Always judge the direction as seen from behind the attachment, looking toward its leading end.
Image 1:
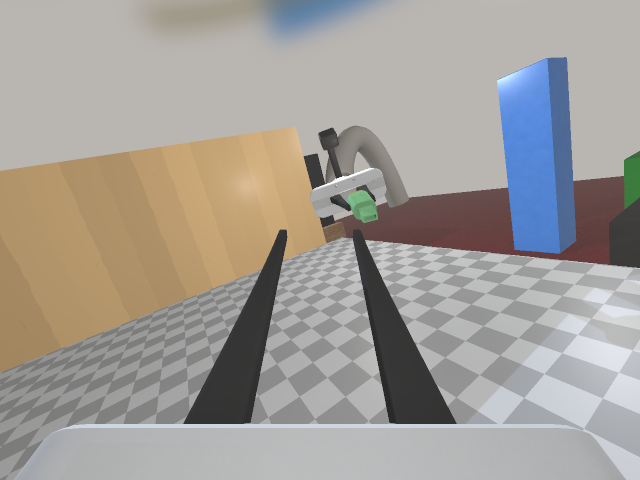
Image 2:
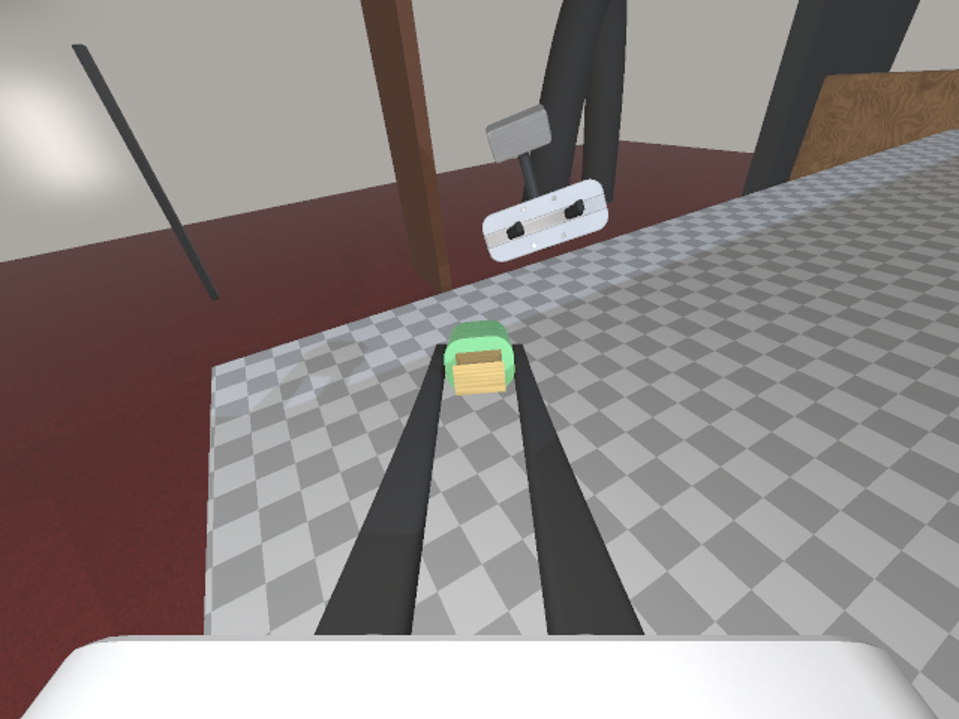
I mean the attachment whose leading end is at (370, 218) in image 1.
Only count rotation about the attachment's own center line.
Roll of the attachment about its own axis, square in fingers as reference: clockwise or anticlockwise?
anticlockwise
